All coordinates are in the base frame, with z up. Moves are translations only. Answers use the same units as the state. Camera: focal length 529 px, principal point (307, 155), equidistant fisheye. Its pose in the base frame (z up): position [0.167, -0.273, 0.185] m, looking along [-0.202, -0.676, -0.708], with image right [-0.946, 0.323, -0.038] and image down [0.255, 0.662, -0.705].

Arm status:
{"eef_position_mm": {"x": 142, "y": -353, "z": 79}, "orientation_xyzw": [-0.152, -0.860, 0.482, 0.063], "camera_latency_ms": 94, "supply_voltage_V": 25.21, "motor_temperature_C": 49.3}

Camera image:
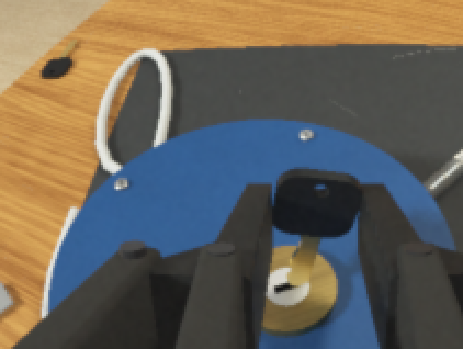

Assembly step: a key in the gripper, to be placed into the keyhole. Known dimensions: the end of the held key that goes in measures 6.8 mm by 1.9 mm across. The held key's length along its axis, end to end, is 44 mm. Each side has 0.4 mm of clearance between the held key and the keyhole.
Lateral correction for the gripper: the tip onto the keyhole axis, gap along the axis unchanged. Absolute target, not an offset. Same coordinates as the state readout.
{"x": 145, "y": -353, "z": 79}
